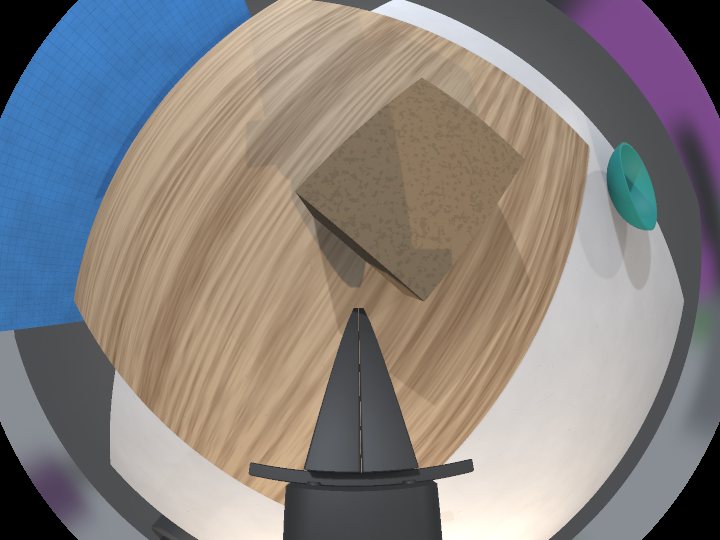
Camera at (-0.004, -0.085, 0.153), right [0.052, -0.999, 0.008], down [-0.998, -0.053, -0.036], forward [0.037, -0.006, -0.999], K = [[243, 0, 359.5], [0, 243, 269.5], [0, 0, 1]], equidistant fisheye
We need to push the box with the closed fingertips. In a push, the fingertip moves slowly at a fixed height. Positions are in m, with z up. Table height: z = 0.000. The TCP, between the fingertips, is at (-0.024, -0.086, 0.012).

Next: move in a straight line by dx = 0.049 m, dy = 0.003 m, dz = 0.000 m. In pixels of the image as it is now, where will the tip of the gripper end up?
(358, 227)

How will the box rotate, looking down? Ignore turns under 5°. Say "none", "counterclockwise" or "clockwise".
clockwise

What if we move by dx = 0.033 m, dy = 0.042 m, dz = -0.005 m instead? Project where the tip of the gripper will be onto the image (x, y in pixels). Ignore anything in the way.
(293, 252)

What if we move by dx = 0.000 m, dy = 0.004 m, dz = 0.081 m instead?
(342, 354)

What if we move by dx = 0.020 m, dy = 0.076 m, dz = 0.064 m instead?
(169, 264)
